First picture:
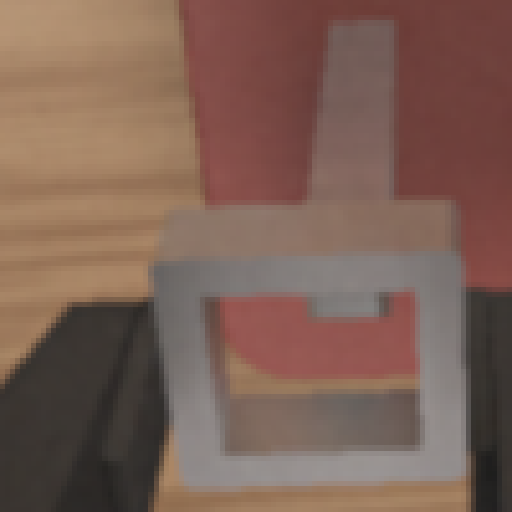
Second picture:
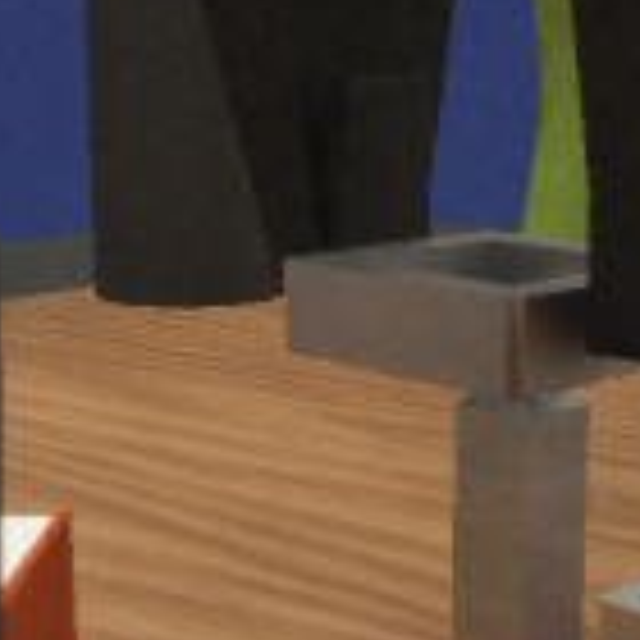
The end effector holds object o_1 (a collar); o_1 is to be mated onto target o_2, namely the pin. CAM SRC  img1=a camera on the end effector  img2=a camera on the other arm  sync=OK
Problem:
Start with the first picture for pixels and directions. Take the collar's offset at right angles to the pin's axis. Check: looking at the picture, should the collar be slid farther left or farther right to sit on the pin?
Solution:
Farther right
